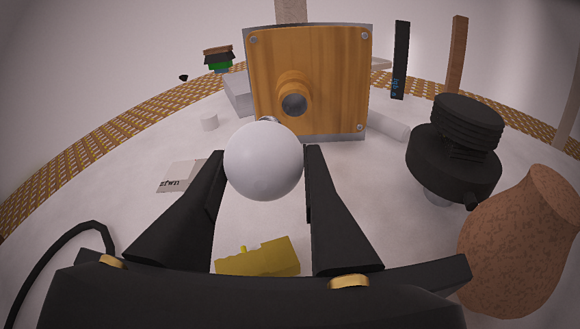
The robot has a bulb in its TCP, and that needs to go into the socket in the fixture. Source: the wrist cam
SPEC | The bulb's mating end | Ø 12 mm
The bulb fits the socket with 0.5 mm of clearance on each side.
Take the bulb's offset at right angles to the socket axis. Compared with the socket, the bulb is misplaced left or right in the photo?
Left
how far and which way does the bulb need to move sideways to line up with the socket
11 mm right
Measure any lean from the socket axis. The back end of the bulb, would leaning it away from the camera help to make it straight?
Yes
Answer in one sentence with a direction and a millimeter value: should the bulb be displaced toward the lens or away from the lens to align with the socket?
It should be displaced 3 mm toward the lens.
